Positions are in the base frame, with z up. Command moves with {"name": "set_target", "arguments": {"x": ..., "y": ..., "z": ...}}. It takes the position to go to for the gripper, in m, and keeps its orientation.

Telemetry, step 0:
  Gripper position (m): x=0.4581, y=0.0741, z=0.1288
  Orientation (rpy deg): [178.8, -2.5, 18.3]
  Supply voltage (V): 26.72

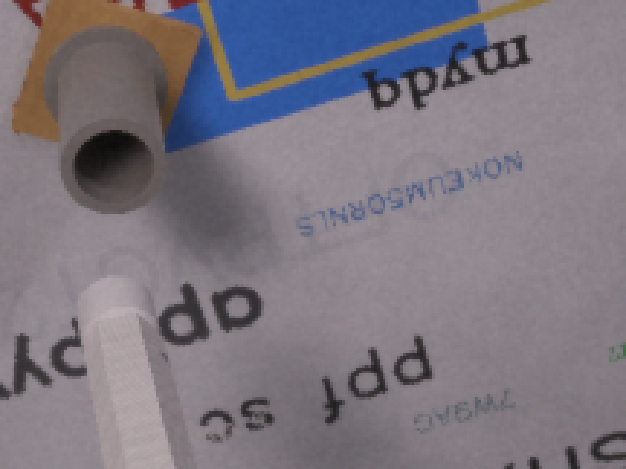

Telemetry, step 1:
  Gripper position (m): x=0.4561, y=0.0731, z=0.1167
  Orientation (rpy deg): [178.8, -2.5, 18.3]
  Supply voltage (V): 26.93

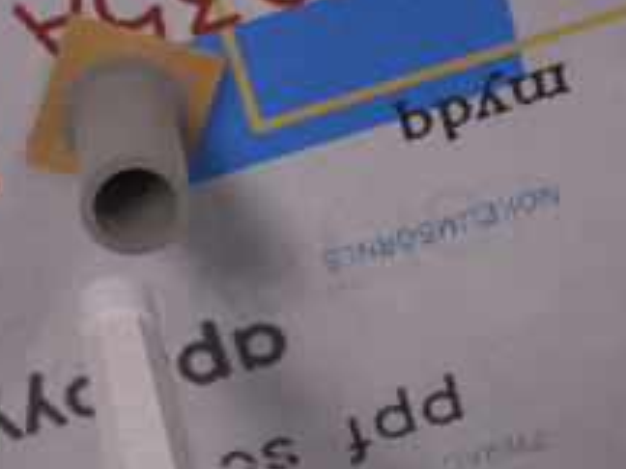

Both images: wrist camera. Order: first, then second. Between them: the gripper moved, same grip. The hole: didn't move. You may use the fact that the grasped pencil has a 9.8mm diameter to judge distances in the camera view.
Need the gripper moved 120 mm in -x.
{"name": "set_target", "arguments": {"x": 0.3361, "y": 0.0731, "z": 0.1167}}

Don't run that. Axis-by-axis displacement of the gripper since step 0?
x=-0.0020, y=-0.0010, z=-0.0121

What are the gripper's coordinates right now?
x=0.4561, y=0.0731, z=0.1167
